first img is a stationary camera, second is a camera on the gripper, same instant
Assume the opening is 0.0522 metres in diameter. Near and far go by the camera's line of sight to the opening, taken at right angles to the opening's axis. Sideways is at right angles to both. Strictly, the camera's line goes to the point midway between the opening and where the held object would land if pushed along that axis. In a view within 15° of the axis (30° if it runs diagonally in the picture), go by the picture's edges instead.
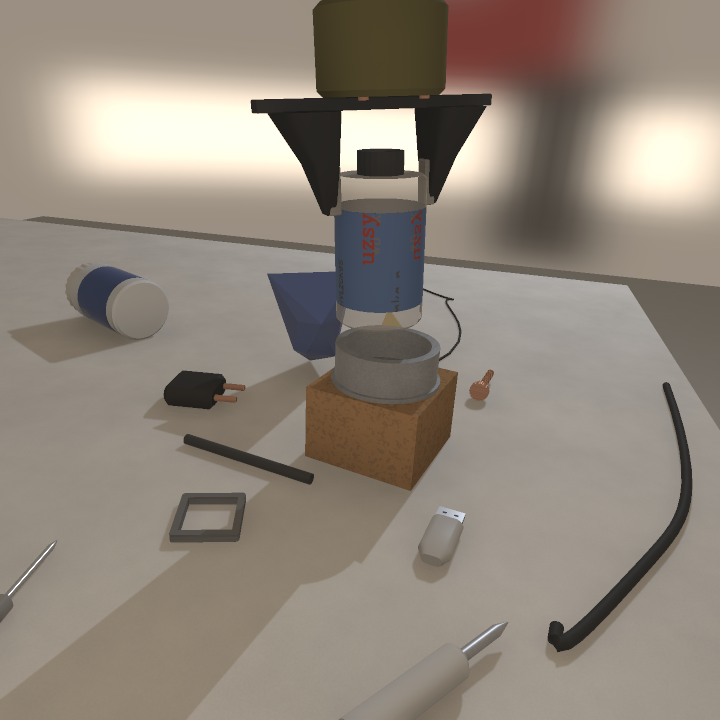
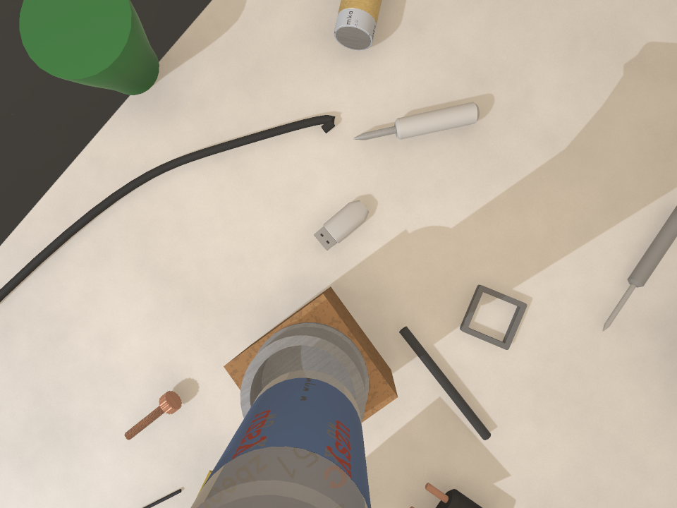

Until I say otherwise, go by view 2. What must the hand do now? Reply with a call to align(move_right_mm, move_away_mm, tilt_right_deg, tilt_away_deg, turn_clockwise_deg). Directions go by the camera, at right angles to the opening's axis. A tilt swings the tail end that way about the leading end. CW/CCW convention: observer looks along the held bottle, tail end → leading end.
align(-5.7, -4.1, -3, 1, 0)
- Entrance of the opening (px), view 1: (387, 342)
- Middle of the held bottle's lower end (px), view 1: (378, 318)
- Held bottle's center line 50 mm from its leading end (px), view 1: (379, 233)
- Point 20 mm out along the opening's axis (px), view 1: (390, 310)
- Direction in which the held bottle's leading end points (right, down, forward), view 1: [0.00, 0.92, 0.40]
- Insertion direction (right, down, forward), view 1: [-0.05, 0.93, 0.37]
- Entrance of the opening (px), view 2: (302, 398)
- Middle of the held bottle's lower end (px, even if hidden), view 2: (305, 424)
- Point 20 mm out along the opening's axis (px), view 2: (294, 417)
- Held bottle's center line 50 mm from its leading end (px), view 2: (289, 500)
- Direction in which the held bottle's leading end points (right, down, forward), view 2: [0.00, 0.00, 1.00]
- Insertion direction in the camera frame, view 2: [0.06, 0.01, 1.00]
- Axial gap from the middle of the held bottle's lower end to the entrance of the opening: 13.9 mm
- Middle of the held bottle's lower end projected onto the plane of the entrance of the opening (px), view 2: (310, 410)
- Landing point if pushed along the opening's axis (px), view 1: (377, 340)

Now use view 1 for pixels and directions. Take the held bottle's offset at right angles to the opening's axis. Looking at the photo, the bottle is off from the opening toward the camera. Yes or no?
No

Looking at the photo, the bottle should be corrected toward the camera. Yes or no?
Yes
